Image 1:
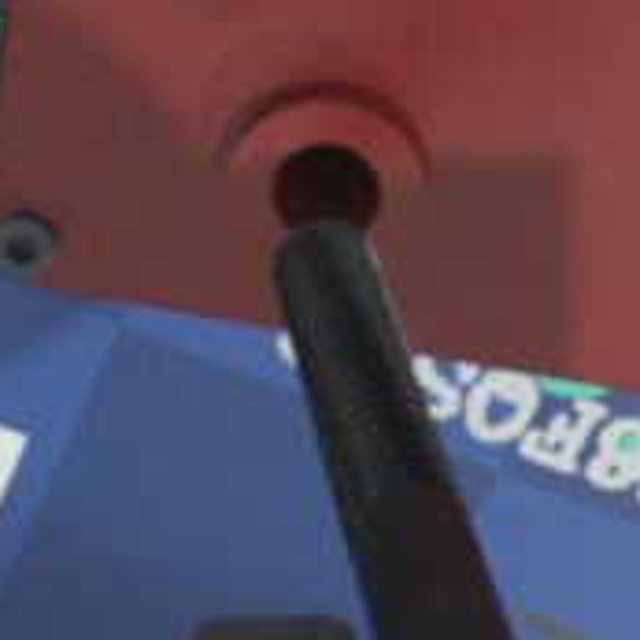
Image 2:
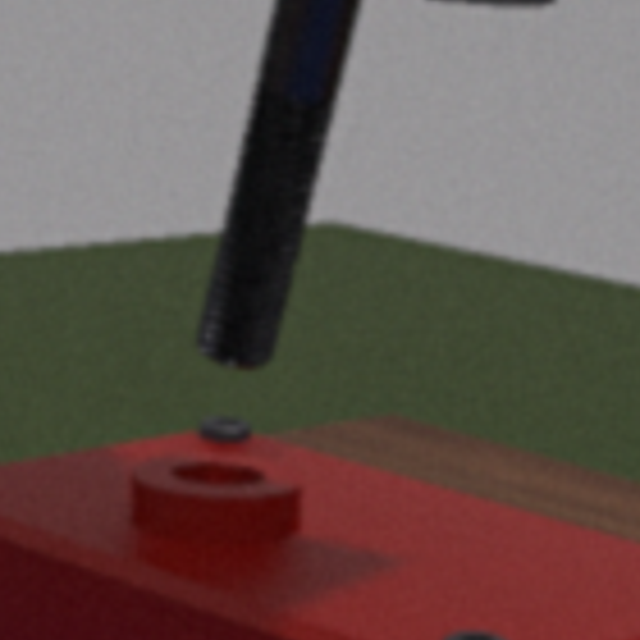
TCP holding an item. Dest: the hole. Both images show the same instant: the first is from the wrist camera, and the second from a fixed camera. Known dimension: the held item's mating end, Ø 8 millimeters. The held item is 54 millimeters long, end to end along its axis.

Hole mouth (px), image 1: [326, 193]
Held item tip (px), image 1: [319, 259]
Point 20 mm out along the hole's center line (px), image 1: [296, 314]
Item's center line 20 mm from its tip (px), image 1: [378, 439]
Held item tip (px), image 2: [234, 350]
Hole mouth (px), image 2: [217, 474]
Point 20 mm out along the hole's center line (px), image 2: [228, 272]
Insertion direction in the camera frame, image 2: [-0.05, 0.97, 0.26]
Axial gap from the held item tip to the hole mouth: 12.5 mm
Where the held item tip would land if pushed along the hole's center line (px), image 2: [227, 474]
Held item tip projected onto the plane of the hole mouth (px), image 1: [336, 189]
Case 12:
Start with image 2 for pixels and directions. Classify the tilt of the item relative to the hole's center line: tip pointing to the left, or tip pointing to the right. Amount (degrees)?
9.1 degrees left
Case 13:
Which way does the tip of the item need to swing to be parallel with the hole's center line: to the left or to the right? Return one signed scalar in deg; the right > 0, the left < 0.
9.1
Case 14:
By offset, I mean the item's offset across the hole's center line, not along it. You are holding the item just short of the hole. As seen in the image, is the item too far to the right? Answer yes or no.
Yes
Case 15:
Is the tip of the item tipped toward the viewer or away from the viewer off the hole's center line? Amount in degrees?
17.6 degrees away
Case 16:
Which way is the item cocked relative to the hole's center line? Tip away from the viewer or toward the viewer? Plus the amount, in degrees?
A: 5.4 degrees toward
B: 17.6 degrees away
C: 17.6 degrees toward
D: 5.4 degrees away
B
